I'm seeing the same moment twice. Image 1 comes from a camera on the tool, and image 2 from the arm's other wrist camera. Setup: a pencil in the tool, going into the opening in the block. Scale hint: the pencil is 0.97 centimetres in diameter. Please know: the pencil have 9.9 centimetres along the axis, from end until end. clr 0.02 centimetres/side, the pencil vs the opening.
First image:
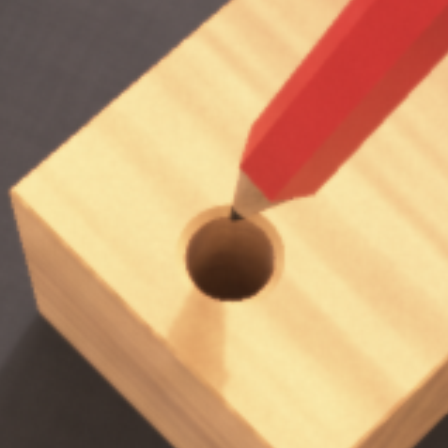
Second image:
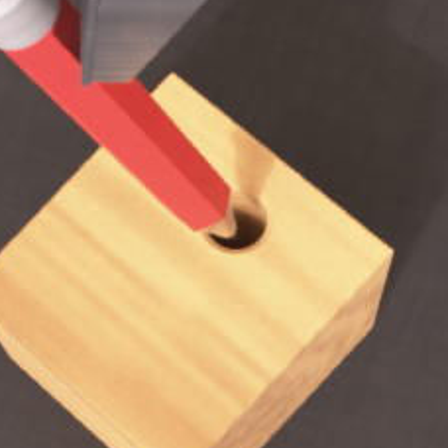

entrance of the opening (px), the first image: (230,256)
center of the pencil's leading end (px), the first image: (233,217)
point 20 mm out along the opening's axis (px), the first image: (233,199)
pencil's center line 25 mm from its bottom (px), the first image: (298,142)
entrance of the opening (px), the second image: (235,218)
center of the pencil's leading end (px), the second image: (235,237)
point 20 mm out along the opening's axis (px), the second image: (233,175)
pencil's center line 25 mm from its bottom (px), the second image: (190,189)
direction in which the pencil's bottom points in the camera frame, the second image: [0.39, 0.21, 0.90]
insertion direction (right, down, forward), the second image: [0.15, 0.24, 0.96]
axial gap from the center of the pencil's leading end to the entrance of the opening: 2.1 mm
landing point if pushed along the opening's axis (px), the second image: (235,241)
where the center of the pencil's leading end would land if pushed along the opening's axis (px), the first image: (233,223)
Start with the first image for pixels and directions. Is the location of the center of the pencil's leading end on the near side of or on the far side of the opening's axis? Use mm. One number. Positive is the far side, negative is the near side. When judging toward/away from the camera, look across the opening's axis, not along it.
3.9
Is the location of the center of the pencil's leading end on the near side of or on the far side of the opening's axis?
far side
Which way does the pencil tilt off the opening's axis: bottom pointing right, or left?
left
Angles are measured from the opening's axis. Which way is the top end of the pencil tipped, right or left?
It's tipped right.
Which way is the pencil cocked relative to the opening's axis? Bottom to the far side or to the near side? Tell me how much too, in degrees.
1 degree to the near side
